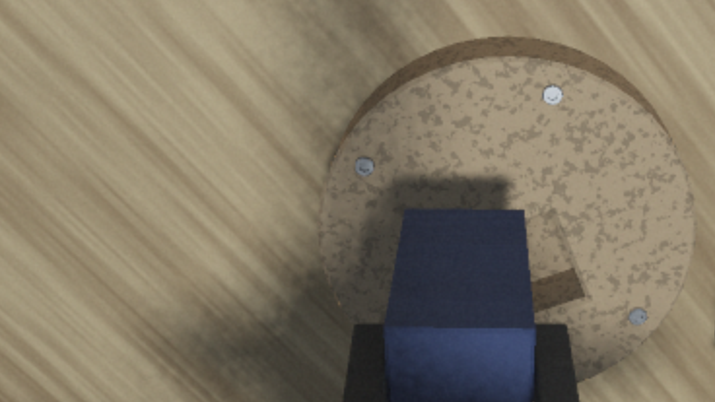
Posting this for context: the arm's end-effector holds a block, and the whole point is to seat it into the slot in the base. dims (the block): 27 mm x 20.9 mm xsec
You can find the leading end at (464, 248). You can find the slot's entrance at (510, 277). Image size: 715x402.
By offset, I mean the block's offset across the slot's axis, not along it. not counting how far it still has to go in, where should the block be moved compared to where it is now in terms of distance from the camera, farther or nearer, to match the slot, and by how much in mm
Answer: farther, 23.9 mm
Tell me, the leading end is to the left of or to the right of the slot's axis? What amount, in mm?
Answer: 11.4 mm left
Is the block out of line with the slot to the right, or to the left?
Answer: left
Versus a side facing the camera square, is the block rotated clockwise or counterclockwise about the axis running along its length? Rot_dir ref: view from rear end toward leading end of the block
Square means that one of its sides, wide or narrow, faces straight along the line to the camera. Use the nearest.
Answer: Counterclockwise
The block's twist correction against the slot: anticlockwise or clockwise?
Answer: The twist correction is anticlockwise.
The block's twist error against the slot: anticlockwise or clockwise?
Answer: The twist error is clockwise.
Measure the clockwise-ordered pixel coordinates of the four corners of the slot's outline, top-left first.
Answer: (434, 256), (551, 214), (586, 298), (472, 336)
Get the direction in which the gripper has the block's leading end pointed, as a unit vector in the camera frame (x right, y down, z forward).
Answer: [0.04, -0.43, 0.90]
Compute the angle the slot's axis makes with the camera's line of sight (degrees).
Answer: 29
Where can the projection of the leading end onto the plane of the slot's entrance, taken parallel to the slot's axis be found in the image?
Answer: (466, 196)
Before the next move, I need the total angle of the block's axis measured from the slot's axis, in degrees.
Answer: 0
